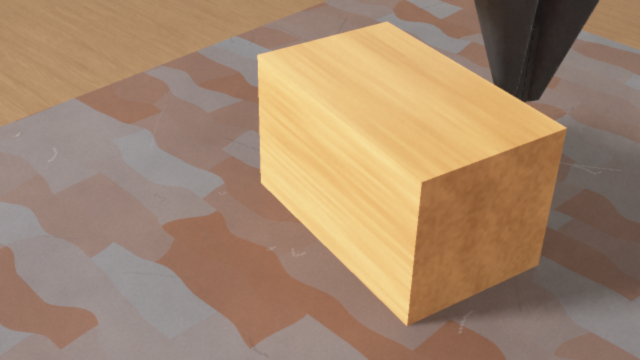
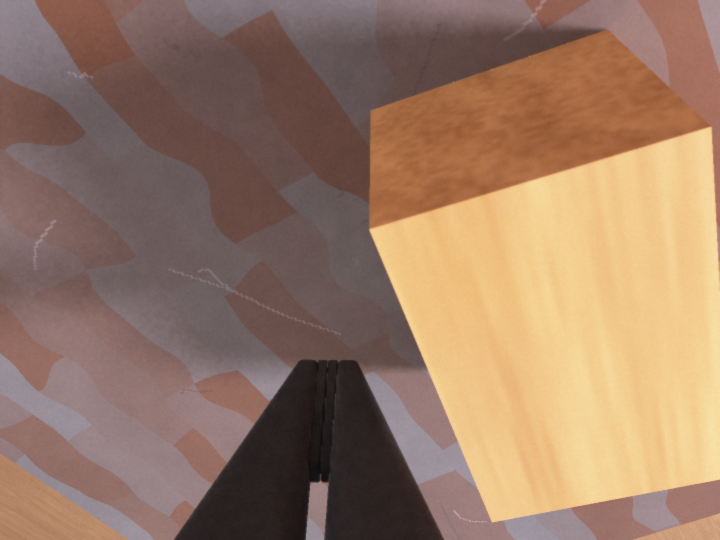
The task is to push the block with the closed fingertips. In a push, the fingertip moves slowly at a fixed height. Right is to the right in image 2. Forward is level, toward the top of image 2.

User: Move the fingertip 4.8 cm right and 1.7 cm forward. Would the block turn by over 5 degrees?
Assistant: No.

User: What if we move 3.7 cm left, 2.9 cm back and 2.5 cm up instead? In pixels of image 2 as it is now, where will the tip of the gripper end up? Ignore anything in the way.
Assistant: [169, 533]

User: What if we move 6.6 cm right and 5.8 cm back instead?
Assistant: [560, 515]

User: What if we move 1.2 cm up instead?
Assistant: [325, 405]

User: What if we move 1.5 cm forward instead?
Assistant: [326, 321]

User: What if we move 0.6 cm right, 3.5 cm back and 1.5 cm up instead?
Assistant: [353, 512]

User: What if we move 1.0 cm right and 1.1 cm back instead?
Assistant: [369, 402]
